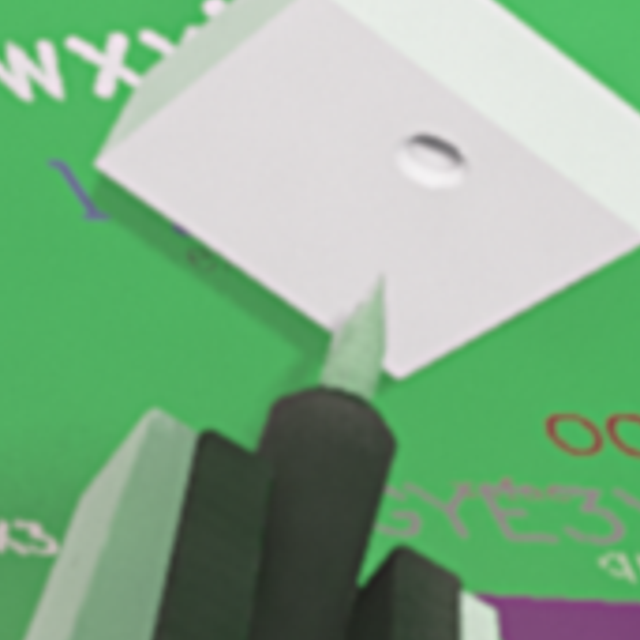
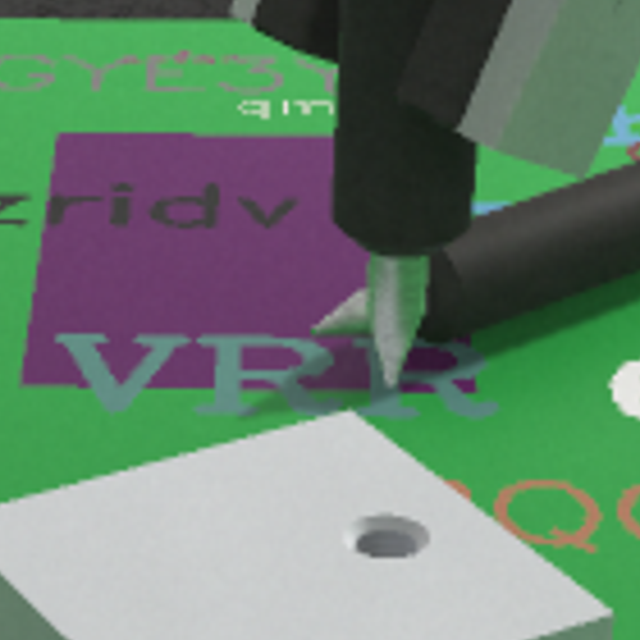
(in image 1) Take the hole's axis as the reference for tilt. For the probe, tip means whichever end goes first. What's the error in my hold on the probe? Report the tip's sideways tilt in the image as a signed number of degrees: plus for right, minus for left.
-2°
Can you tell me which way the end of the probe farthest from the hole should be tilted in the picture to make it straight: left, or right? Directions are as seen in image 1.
Left
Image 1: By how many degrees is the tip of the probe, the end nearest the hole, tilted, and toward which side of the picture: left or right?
2° to the left
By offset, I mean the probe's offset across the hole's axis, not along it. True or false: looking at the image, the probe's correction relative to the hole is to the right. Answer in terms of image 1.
True
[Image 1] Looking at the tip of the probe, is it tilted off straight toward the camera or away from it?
Toward
